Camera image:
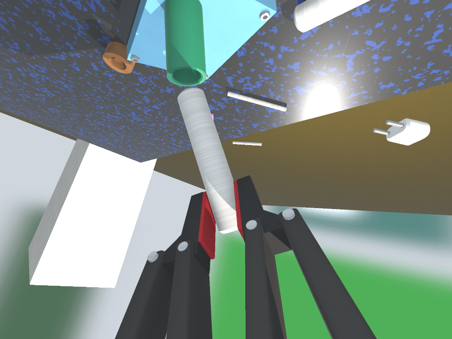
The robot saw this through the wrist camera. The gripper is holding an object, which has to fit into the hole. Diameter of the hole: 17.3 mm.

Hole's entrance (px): [186, 77]
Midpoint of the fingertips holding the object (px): [224, 194]
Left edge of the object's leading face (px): [179, 95]
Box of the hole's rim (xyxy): [172, 69, 201, 84]
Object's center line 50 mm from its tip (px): [214, 169]
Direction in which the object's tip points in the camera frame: [-0.31, -0.94, 0.17]
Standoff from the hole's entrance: 9 mm
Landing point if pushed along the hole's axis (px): [189, 80]
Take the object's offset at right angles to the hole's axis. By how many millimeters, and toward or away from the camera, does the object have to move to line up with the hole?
3 mm toward the camera.
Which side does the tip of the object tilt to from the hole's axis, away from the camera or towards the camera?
Away
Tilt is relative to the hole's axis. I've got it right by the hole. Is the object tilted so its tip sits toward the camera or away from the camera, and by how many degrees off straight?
Tip away from the camera, 6°
